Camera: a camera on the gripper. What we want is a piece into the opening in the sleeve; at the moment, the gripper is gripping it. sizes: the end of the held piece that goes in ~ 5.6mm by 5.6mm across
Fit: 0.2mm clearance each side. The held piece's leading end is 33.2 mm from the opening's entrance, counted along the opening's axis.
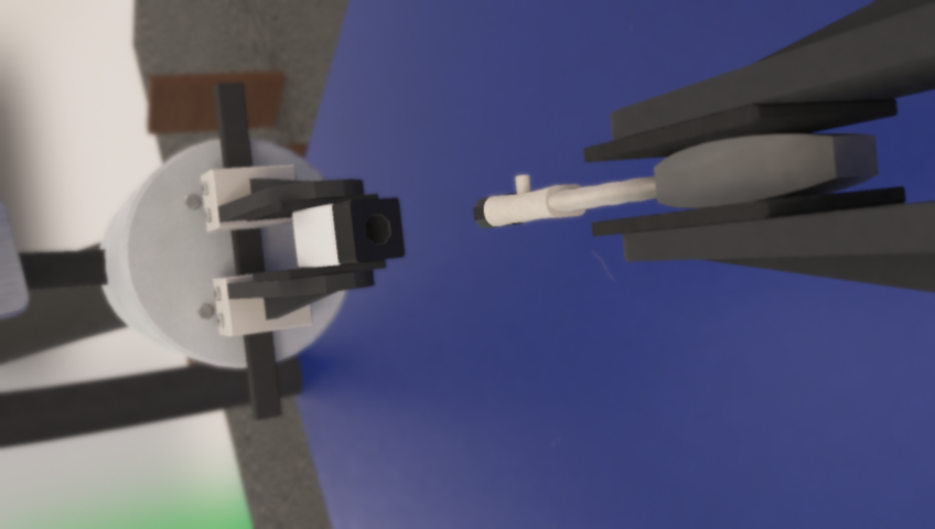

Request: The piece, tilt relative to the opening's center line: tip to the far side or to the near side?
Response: Far side

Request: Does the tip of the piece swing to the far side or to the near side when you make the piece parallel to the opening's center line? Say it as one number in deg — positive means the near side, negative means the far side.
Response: +4

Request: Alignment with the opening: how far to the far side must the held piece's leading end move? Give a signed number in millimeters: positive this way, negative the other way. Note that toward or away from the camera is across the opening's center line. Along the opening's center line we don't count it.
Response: 0.0

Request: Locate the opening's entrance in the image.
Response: [378, 229]

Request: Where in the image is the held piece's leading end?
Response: [484, 213]

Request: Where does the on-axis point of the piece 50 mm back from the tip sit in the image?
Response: [706, 179]

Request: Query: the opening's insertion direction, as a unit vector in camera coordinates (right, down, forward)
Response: [-0.67, 0.05, 0.74]

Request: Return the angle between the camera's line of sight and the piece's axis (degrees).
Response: 40°

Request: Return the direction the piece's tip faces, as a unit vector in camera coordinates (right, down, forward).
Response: [-0.62, 0.04, 0.79]

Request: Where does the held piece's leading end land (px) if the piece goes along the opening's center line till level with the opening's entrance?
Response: [378, 229]

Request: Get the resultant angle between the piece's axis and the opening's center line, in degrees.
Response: 4°
